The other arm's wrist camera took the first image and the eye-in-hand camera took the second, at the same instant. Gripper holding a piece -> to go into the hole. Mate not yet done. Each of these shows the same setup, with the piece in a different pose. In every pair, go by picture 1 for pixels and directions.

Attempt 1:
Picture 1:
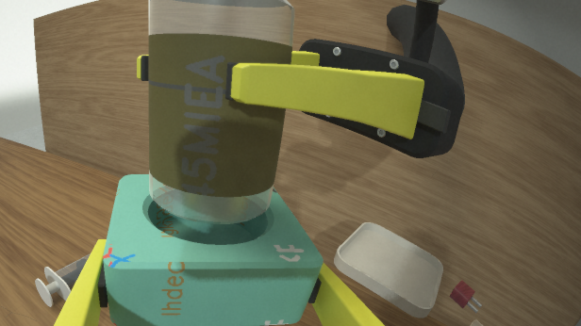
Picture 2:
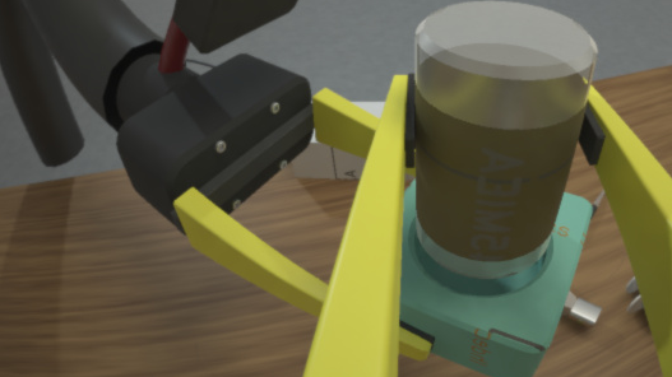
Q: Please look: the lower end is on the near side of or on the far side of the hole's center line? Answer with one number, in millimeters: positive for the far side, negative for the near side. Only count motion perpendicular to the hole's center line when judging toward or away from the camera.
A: 0.1

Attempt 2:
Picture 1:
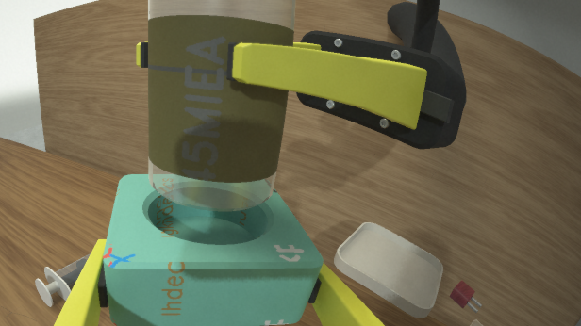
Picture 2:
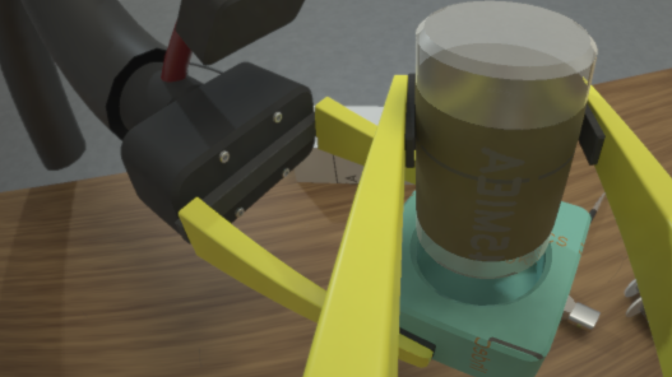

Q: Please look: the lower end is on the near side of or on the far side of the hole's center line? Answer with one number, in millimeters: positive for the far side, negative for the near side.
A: -0.6

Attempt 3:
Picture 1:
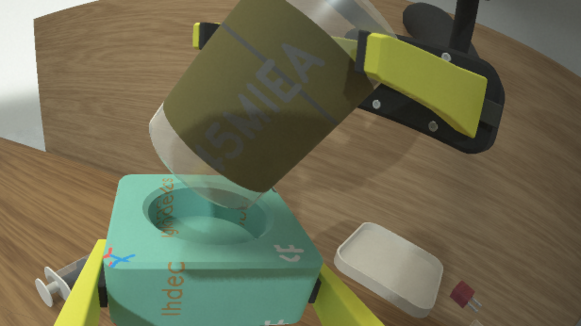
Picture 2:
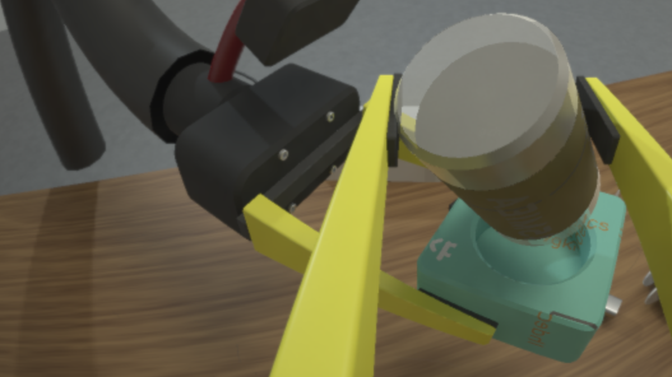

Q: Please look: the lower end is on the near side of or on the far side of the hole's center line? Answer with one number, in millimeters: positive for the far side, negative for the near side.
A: -3.3
